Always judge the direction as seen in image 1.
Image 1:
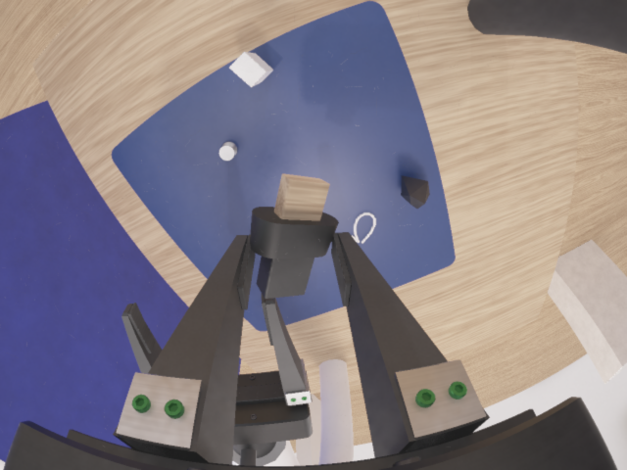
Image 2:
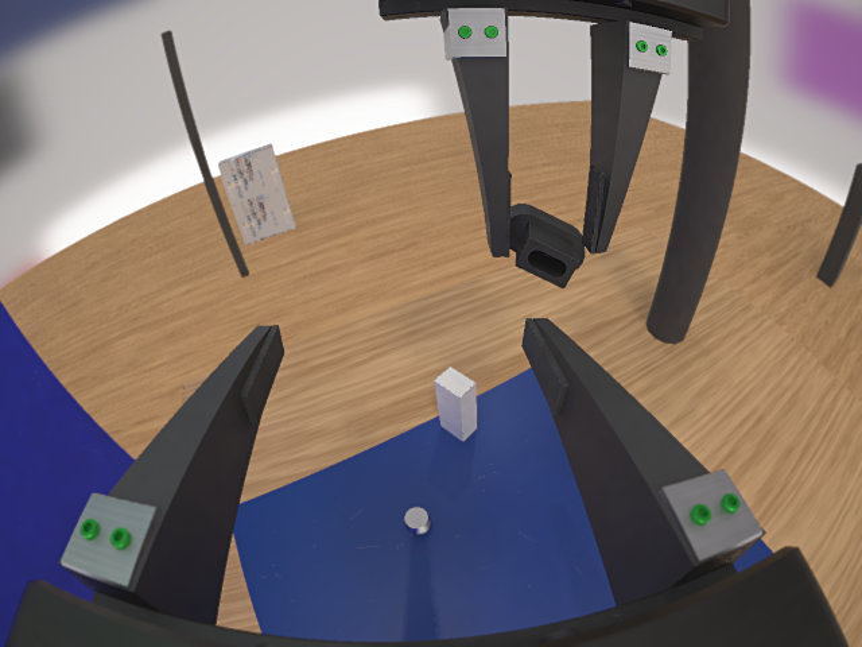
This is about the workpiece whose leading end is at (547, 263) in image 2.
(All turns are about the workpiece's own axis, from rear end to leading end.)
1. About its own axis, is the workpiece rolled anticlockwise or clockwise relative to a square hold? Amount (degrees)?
24° anticlockwise
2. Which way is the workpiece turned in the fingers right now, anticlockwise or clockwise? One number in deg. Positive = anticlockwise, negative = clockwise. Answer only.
24
